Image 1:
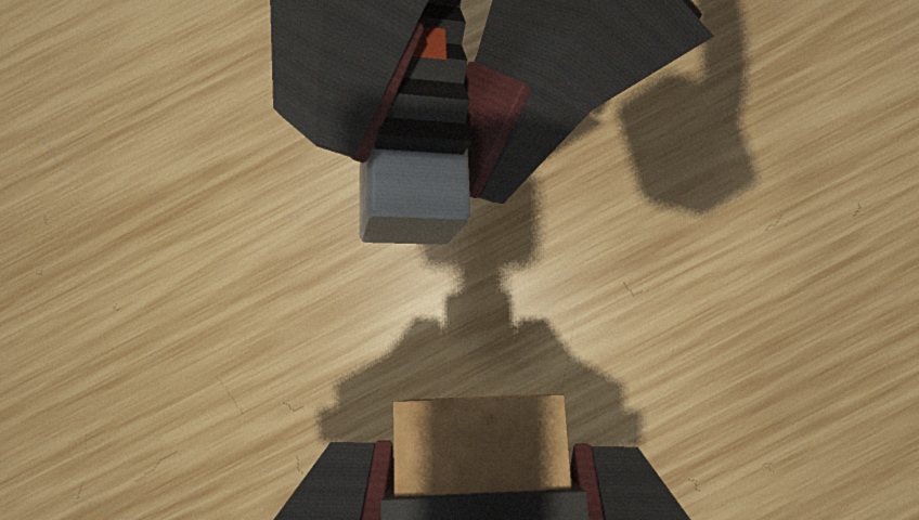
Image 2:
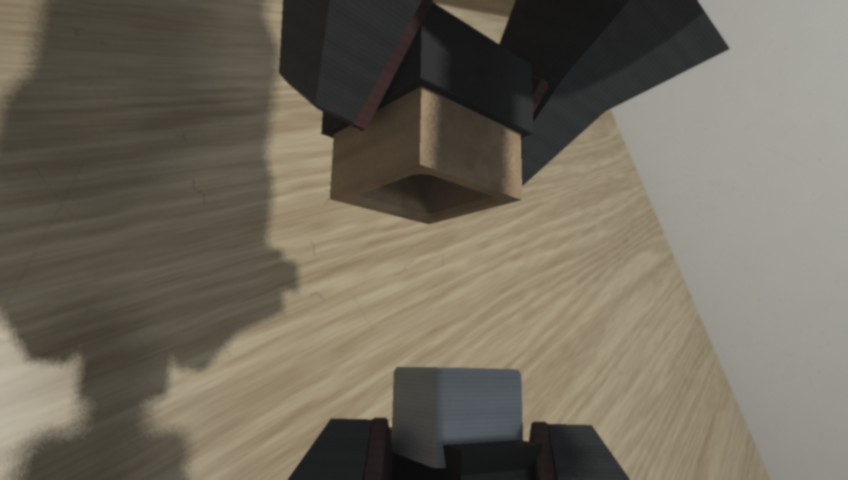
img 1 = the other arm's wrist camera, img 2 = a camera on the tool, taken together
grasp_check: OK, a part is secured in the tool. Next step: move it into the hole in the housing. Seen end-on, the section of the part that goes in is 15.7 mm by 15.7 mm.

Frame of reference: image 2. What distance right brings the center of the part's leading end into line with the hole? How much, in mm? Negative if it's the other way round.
-5

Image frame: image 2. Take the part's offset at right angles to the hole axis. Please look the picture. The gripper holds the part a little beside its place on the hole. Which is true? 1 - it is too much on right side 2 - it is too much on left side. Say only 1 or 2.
1

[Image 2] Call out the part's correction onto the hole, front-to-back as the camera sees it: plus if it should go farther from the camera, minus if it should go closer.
-7 mm

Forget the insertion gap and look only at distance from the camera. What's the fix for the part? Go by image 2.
Move it toward the camera.

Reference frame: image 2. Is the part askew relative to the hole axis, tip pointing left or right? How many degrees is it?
0°

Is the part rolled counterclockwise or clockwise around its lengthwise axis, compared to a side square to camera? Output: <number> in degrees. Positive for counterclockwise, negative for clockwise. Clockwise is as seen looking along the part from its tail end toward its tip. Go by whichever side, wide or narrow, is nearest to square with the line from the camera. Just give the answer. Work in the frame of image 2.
-32

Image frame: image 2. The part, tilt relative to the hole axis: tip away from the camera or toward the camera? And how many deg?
0°

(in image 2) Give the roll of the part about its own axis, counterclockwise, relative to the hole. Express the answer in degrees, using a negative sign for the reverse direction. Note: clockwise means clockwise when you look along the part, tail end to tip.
14

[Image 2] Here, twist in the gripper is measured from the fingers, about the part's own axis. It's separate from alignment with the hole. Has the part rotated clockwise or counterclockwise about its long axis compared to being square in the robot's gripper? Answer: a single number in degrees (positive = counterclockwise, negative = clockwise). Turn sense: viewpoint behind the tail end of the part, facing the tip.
-32
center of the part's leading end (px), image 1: (412, 231)
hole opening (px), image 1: (476, 397)
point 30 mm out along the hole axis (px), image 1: (467, 203)
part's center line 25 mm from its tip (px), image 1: (409, 90)
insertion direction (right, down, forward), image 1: [0.04, 0.97, -0.22]
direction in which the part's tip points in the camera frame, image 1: [0.04, 0.97, -0.22]
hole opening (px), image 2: (425, 199)
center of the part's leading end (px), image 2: (455, 368)
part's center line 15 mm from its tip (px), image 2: (455, 467)
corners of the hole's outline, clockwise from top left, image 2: (353, 199), (421, 174), (497, 200), (427, 218)
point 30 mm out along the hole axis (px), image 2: (421, 395)
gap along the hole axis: 26 mm
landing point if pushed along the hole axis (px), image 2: (456, 212)
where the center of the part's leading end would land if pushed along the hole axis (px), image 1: (416, 399)

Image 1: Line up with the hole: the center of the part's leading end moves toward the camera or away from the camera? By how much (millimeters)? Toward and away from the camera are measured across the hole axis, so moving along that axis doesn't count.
toward, 2 mm
